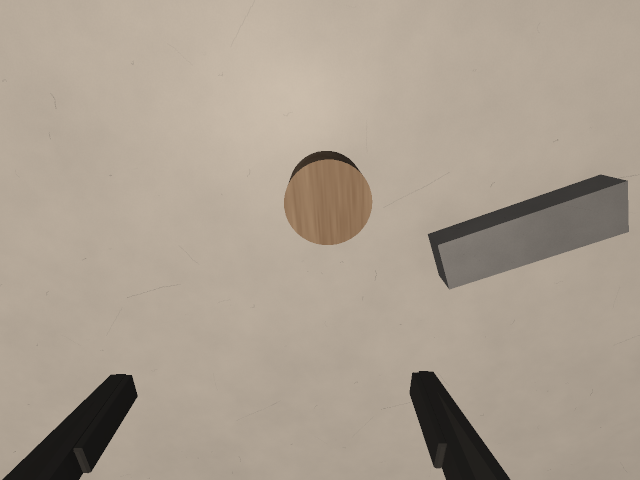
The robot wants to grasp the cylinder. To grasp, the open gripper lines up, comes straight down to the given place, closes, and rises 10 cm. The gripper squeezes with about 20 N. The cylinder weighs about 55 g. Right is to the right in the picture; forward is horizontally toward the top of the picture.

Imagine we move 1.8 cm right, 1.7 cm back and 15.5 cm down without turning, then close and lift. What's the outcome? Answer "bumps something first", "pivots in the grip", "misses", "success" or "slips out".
slips out

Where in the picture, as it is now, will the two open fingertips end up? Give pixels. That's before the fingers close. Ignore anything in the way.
[280, 227] and [372, 227]

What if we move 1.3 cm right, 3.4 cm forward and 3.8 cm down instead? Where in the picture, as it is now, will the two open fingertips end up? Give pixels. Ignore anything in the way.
[219, 202] and [431, 201]

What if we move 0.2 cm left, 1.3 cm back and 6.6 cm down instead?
[213, 289] and [361, 288]

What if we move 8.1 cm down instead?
[224, 248] and [363, 247]

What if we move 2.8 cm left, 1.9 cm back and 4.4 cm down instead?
[131, 331] and [301, 330]
